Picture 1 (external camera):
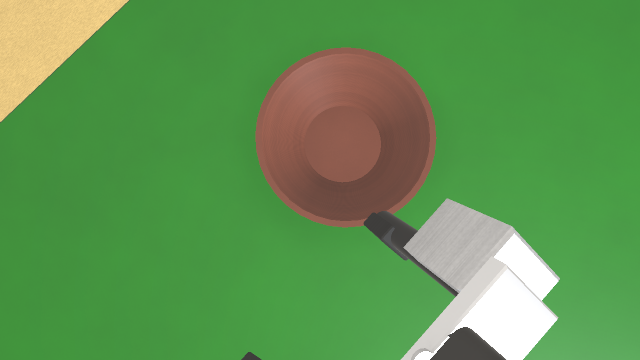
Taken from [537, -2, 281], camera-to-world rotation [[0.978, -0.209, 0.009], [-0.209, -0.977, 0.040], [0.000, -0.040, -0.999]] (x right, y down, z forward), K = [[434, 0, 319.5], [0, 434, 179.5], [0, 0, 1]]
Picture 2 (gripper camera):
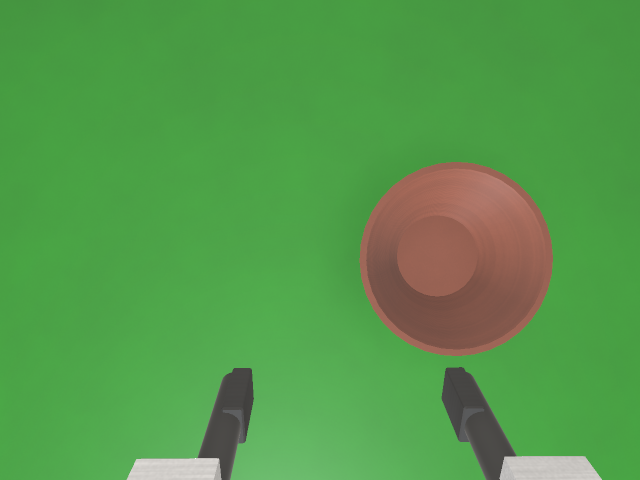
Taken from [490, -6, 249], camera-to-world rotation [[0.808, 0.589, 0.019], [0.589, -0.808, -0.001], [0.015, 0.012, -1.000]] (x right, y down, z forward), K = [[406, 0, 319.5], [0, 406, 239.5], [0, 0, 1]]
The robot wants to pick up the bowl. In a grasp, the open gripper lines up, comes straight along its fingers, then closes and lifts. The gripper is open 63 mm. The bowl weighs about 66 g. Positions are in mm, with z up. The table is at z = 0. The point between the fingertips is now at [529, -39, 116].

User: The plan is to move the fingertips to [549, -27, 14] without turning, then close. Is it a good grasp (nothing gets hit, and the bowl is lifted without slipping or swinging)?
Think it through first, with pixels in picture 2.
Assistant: Open fingertips: [319, 324] and [427, 324]
Their height above the table: 14 mm
Way in: a finger hits the bowl at [455, 355].
Answer: No.

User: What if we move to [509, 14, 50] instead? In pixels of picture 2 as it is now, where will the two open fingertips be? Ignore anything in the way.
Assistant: [304, 225] and [431, 226]
